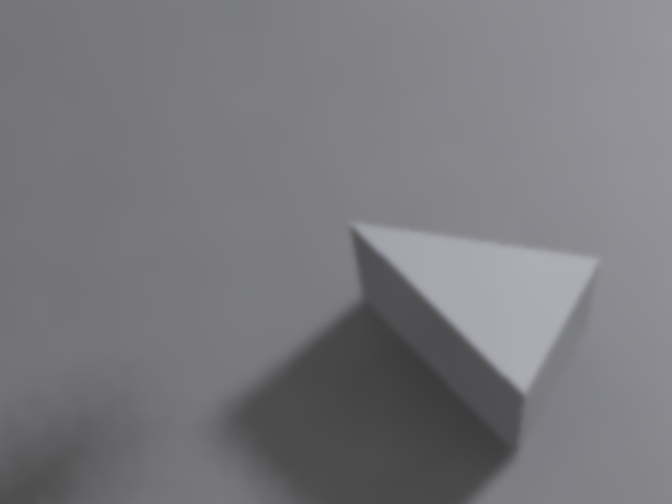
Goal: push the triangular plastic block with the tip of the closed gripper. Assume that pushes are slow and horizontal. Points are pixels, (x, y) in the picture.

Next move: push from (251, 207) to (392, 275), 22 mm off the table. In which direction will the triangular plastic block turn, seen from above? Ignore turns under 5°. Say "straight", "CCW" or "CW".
straight
